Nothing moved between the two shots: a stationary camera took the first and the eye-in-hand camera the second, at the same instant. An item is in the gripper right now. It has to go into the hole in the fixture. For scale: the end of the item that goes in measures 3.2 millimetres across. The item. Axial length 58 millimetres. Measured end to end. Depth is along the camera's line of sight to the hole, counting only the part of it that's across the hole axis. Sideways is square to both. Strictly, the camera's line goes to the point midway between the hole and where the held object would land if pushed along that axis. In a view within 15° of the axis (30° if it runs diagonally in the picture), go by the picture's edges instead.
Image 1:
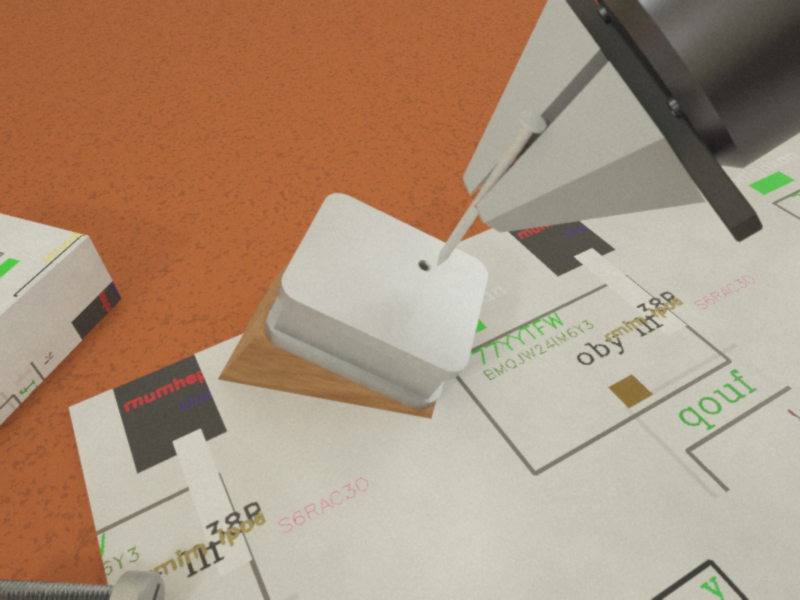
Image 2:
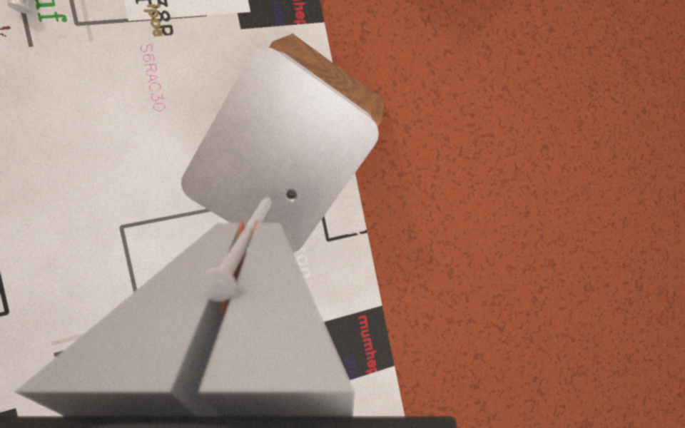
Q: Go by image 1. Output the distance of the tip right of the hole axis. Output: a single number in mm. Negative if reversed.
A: +3.4

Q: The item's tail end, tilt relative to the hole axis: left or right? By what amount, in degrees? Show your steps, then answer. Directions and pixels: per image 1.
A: Tip at (437,265)
50 mm back along its center line: (517,143)
If it were straight, that would be at (517,143)
The difference has a component of 0.0 px left
At about 3.98 px/mm, that's 0.0 / 3.98 = 0.0 mm
Its tail end leans asin(0.0 / 50) = 0° that way
Answer: 0°

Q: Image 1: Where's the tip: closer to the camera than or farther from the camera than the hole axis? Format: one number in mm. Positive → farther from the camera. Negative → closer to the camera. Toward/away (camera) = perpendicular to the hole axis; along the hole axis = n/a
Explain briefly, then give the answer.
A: Image 1: tip at (437,265), hole at (424,265)
Image 2: tip at (269,198), hole at (290,195)
Let g be the gap along the axis, d the offset away from image 1's camera, and s the offset to the right in image 1
s ≈ 3.4 mm
In image 1 it looks 2.1 mm out along the axis: 0.72 g + 0.69 d - 0.01 s = 2.1
In image 2 it looks -6.3 mm across the axis (right is positive): 0.94 d - 0.35 s = -6.3
Solving: g = 8.2 mm, d = -5.4 mm
Answer: -5.4
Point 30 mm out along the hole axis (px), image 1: (464,202)
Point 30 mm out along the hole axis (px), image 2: (277,225)
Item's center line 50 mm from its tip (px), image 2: (228,267)
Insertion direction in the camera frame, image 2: [0.00, -0.34, 0.94]
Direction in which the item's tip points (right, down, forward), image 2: [0.00, -0.34, 0.94]
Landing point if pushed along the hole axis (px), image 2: (273,191)
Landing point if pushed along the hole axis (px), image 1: (426,281)
